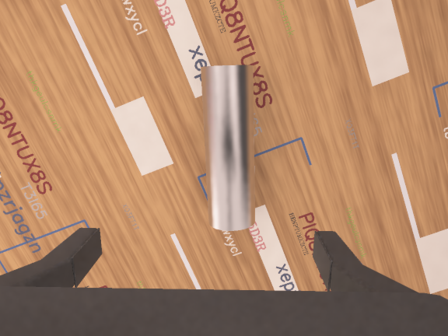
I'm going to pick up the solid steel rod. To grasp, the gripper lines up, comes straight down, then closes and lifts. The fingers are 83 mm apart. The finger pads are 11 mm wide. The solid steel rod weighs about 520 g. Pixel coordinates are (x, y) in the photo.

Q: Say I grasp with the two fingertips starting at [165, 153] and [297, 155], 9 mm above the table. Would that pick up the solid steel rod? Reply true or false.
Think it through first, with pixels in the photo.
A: Way in: clear.
The fingers overlap it by 21 mm from their tips.
Width at the pads: 29 mm
Once gripped, the pads press on it head-on.
Weight: about 520 g
Center of mass: [229, 148], 5 mm horizontally from the middle of where it's gripped
The pads can hold that.
Answer: true
